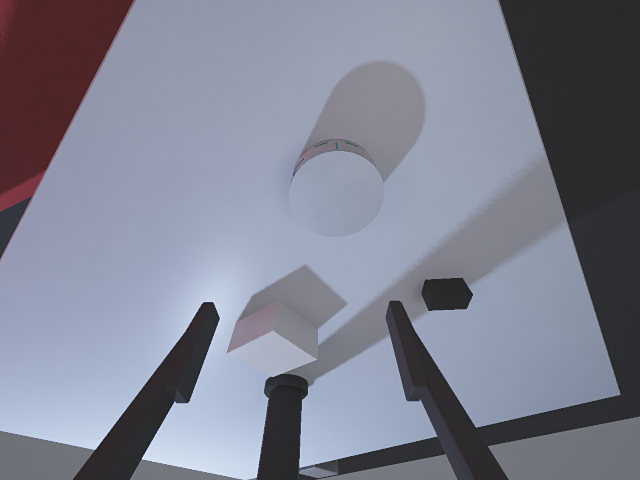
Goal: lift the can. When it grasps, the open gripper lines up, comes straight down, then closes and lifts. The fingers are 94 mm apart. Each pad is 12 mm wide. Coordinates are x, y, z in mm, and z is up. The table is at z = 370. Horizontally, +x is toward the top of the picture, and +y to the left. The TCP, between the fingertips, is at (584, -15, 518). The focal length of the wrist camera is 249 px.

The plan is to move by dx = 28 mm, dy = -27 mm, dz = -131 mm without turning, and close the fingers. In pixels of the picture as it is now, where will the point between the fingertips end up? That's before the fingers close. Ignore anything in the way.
(338, 170)

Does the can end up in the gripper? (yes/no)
yes

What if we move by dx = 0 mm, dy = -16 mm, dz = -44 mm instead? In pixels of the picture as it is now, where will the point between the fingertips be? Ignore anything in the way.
(329, 257)

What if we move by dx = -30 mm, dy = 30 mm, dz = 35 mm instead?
(243, 403)

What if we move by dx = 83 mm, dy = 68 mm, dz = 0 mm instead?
(99, 161)

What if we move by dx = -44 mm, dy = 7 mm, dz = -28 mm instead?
(297, 315)

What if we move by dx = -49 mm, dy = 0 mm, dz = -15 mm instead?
(306, 335)

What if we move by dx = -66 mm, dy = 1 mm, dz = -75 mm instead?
(307, 287)

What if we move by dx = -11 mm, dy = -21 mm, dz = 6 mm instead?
(339, 330)

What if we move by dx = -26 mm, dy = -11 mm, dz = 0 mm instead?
(321, 335)
